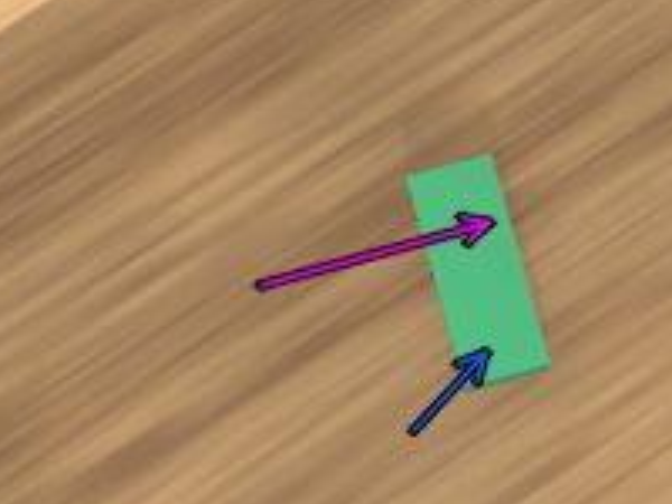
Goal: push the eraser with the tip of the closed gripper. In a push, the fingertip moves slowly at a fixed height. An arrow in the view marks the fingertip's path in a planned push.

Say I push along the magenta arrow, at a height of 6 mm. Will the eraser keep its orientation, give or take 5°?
No.
